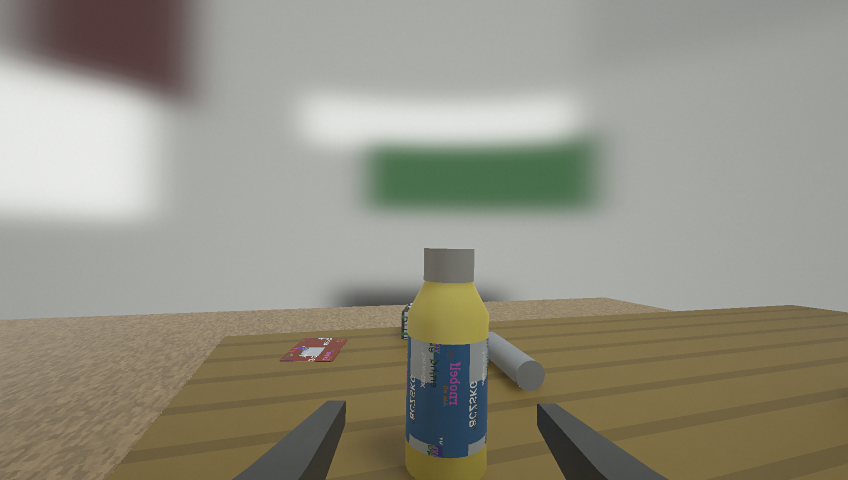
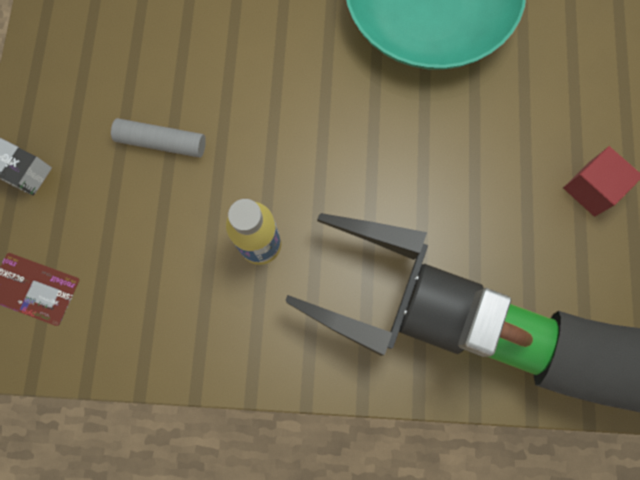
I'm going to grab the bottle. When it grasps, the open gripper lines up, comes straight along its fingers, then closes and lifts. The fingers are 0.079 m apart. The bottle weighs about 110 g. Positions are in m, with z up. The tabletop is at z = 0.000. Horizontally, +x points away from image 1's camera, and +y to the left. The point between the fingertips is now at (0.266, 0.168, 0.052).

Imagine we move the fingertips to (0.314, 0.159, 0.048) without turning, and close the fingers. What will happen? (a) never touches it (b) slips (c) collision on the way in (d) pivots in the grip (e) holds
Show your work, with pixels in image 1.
Open fingertips: (379, 377) and (525, 379)
Their height above the table: 0.048 m
Way in: clear.
The fingers overlap it by 0.017 m from their tips.
Width at the pads: 0.042 m
Once gripped, the pads press on it about 15° from head-on.
Weight: about 110 g
Center of mass: (447, 368)
The pads can hold that.
Answer: e

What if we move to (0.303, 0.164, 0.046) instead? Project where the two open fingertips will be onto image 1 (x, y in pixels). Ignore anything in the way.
(367, 389) and (522, 391)

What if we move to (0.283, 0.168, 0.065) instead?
(354, 365) and (526, 367)
